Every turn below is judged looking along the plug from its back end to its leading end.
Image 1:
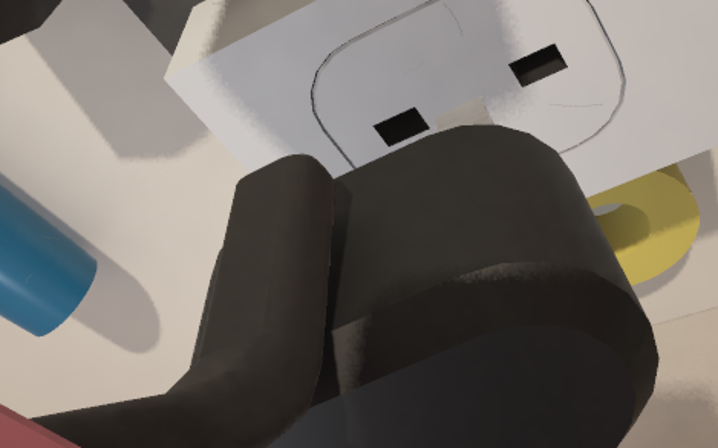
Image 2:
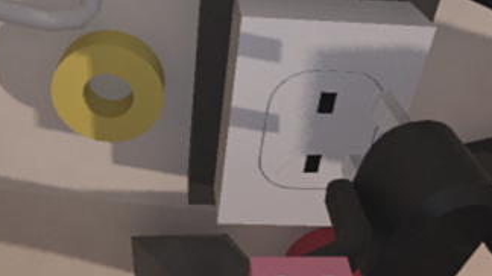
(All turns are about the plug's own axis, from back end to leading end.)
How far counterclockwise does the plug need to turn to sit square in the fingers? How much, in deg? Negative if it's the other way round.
9
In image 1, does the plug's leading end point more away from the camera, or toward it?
Away
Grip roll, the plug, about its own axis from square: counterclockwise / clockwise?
Clockwise
